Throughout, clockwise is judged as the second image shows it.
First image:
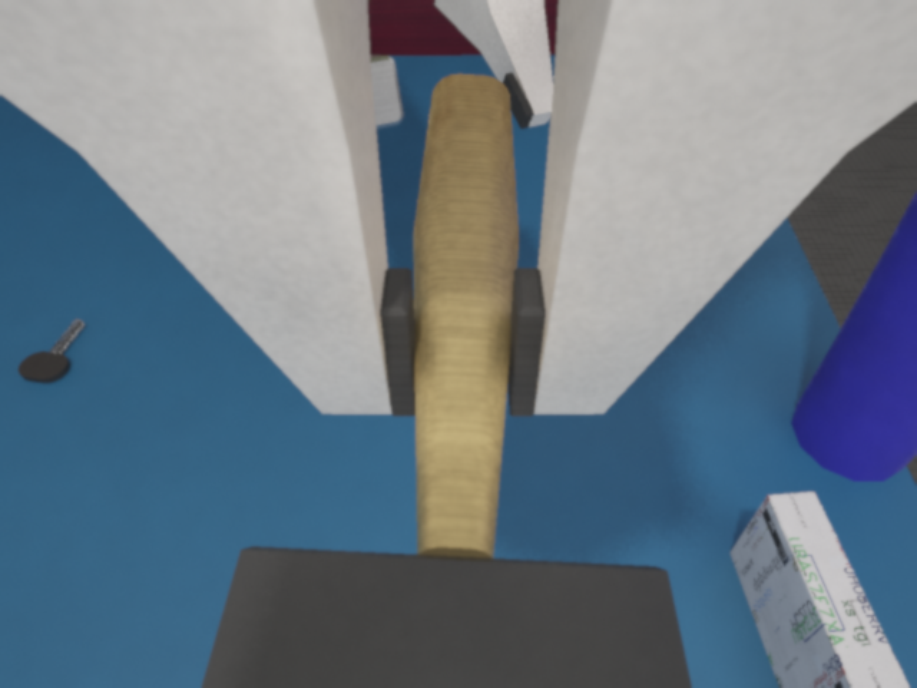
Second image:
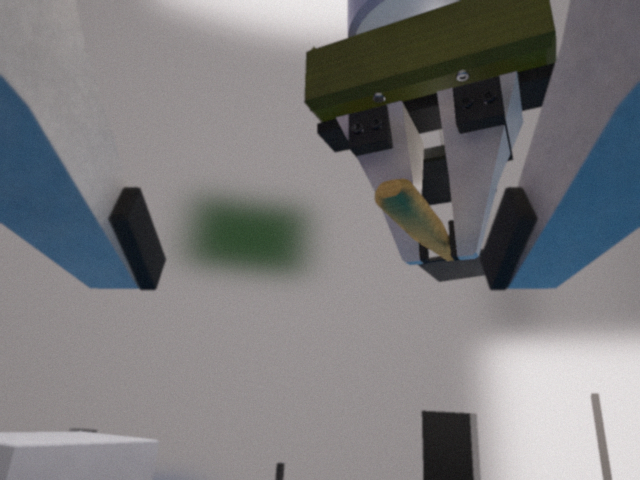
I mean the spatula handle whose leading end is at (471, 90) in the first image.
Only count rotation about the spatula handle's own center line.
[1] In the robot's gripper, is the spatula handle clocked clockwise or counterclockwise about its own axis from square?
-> Counterclockwise
